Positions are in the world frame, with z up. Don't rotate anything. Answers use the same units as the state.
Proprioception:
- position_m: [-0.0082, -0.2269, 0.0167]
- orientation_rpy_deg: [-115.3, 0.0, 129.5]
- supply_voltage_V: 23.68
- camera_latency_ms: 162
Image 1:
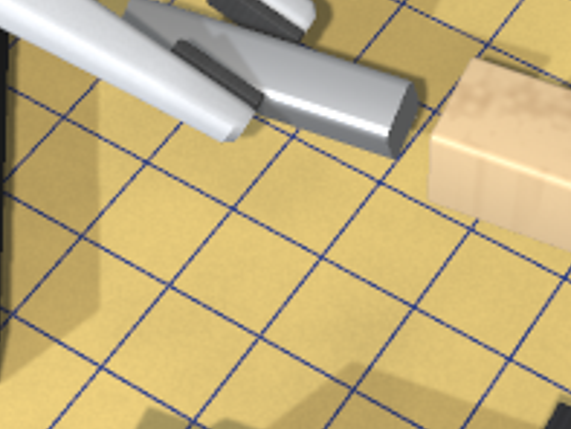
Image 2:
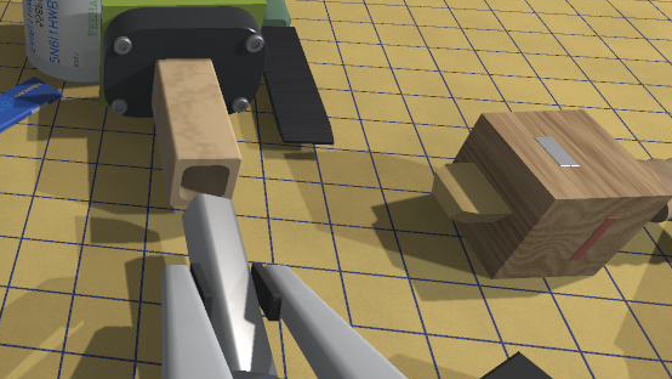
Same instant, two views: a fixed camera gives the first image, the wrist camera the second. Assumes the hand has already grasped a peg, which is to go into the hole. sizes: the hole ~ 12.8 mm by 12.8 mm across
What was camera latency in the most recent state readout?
162 ms
